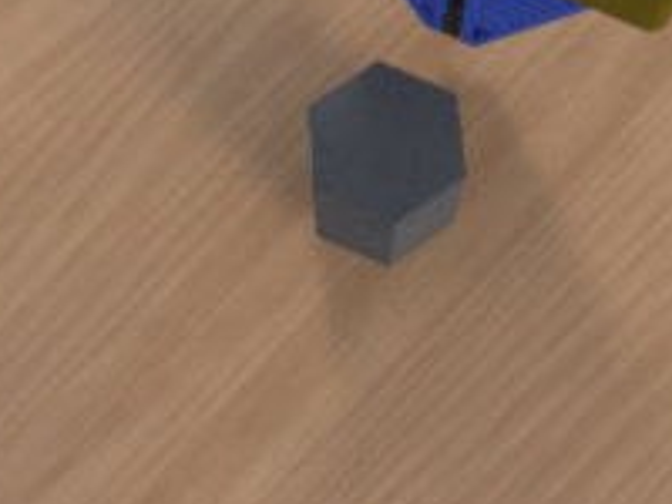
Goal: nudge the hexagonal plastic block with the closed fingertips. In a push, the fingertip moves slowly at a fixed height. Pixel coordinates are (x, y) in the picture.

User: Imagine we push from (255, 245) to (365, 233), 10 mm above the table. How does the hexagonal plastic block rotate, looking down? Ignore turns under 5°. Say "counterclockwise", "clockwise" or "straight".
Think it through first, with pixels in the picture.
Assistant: In the picture, it goes mostly right.
The center of mass is at (383, 167). Projected to the push's height, it's at (382, 179).
The push's line passes below the center of mass.
Pushing right, below the center of mass, turns it counterclockwise.
Answer: counterclockwise
